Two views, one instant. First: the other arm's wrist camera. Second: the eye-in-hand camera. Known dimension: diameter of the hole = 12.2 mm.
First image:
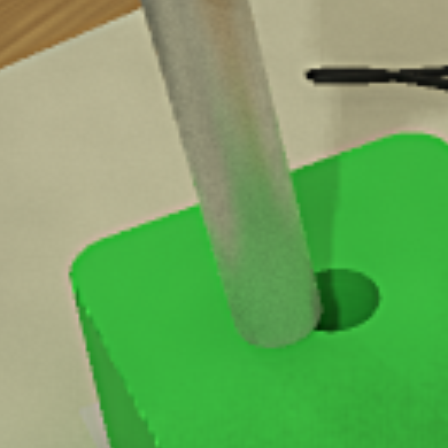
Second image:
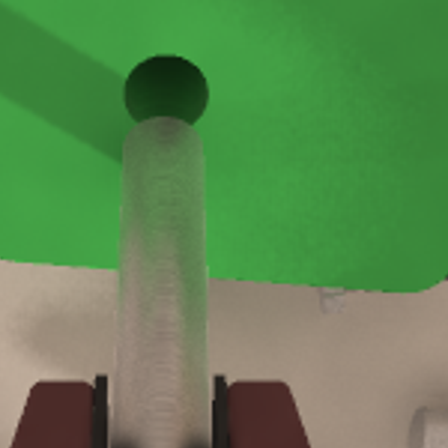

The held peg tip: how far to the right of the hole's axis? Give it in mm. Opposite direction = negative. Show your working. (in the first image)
Tip at (277, 314), hole at (334, 299)
Gap along the axis ≈ 1.5 mm
Pushed straight in, it lands at (278, 322)
Its miss has a component of 57.8 px left
Scale that way ≈ 7.53 px/mm
Offset = 57.8 / 7.53 = 7.7 mm
Answer: -7.7

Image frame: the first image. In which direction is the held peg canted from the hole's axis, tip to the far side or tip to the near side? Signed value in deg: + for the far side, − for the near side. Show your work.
If it were straight, the held peg would be seen about 46° from end-on
It's seen about 45° from end-on
Its tail end leans 46 - 45 = 1° to the near side, so its tip points to the far side
Answer: 1

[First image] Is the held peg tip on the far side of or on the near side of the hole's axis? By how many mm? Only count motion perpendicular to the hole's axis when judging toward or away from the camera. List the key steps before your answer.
The first image: tip at (277, 314), hole at (334, 299)
The second image: tip at (163, 151), hole at (166, 94)
Let g be the gap along the axis, d the offset away from the first image's camera, and s the offset to the right in the first image
s ≈ -7.7 mm
In the first image it looks -1.1 mm out along the axis: 0.73 g + 0.69 d + 0.01 s = -1.1
In the second image it looks -0.5 mm across the axis (right is positive): -0.91 d + 0.42 s = -0.5
Solving: g = 1.4 mm, d = -3.0 mm
Answer: 3.0 mm to the near side

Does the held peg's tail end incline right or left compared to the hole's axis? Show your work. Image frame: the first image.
Tip at (277, 314)
30 mm back along its center line: (232, 144)
If it were straight, that would be at (254, 135)
The difference has a component of 22.6 px left
At about 8.3 px/mm, that's 22.6 / 8.3 = 2.7 mm
Its tail end leans asin(2.7 / 30) = 5° that way, so its tip points right
Answer: left
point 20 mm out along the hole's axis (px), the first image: (323, 184)
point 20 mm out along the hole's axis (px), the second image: (166, 163)
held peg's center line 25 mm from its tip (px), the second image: (162, 258)
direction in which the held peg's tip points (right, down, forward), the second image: [0.01, -0.70, 0.71]
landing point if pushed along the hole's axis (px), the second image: (163, 146)

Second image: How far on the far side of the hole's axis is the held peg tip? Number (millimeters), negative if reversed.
8.2
